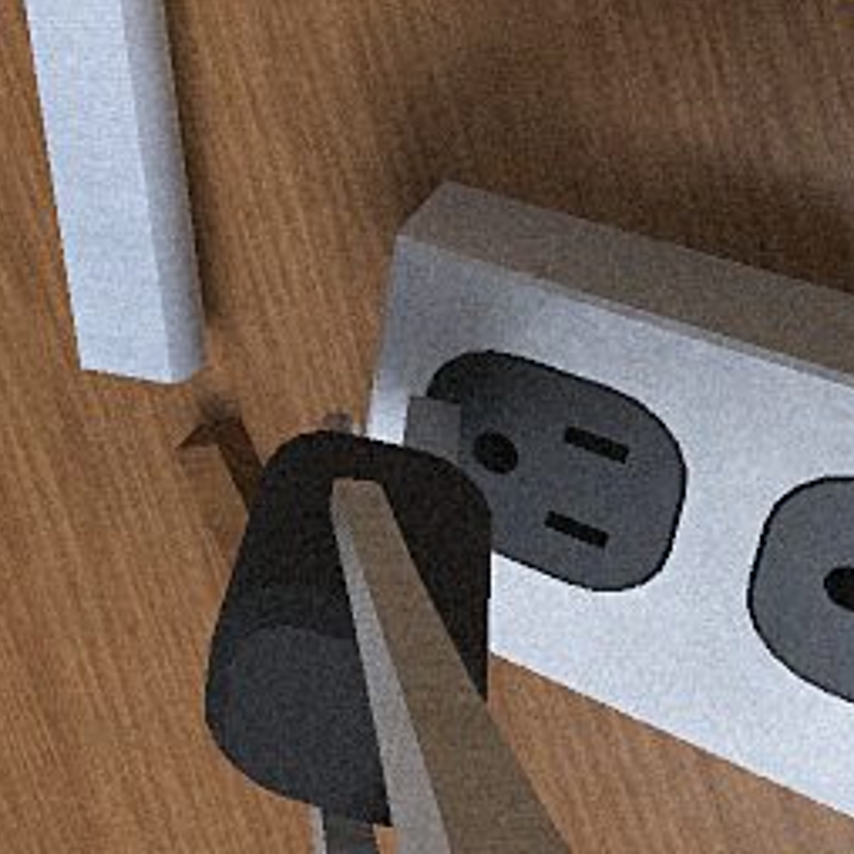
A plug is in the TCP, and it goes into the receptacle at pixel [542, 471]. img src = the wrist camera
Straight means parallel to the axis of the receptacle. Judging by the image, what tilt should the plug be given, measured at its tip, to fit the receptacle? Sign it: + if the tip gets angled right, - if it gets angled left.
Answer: 13.7°
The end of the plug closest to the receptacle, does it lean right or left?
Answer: It leans left.
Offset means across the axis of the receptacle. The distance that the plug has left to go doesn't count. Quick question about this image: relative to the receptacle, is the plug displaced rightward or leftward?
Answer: It's displaced leftward.
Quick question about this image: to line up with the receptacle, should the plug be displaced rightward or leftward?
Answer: It should be displaced rightward.
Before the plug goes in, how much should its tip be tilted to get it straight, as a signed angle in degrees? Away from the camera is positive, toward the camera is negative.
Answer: -6.0°
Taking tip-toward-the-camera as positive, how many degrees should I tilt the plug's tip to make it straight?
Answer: 6.0 degrees
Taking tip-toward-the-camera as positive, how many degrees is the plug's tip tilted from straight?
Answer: -6.0 degrees
